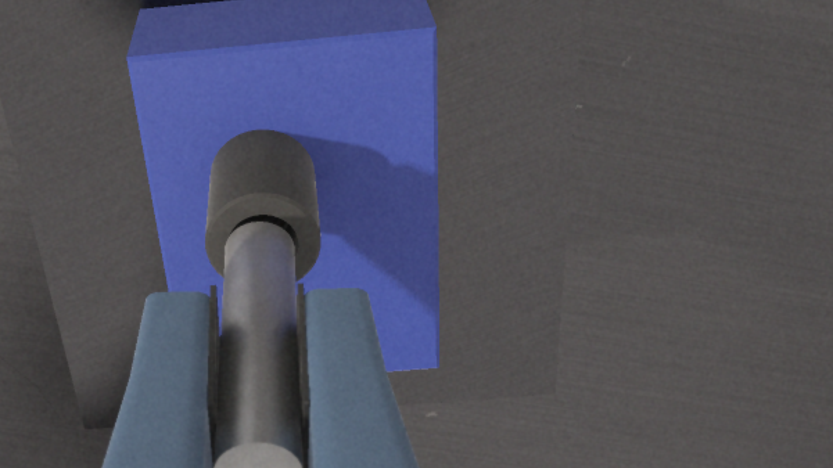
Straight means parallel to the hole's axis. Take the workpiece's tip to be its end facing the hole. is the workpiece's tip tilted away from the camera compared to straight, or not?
no
